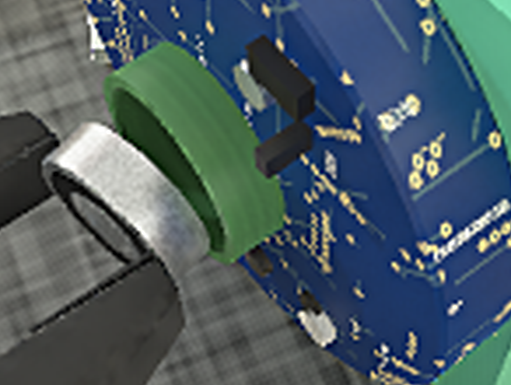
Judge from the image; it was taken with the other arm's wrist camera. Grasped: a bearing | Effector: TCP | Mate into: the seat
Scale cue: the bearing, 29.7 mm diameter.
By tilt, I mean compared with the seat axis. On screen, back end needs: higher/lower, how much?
Higher, 10.8°

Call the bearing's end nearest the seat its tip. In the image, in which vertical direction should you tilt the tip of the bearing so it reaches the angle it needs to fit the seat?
Down

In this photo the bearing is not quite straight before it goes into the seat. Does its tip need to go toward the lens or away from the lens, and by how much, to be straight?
Toward the lens, 3.1°

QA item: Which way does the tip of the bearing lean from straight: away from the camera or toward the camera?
The tip leans 3.1° away from the camera.
